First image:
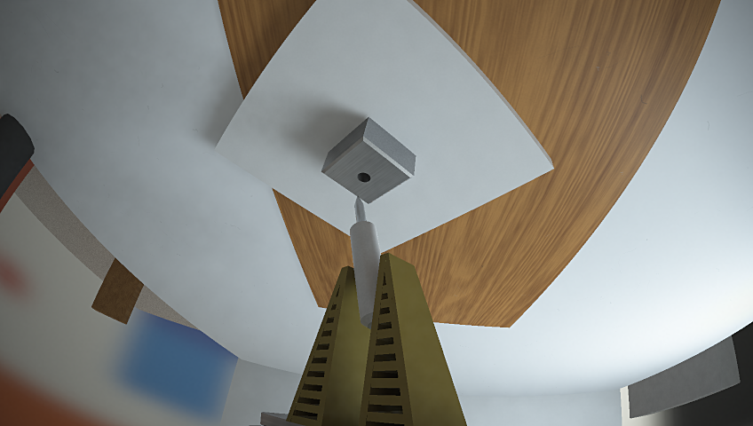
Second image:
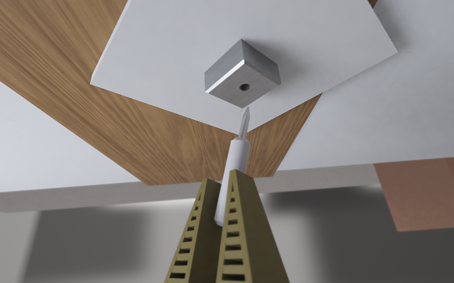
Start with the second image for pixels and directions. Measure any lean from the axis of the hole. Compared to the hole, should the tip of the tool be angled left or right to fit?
Left.
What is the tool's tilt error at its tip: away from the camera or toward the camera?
The tip is off by 7° toward the camera.
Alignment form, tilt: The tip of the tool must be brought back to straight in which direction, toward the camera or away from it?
The tip must be brought back 7° away from the camera.
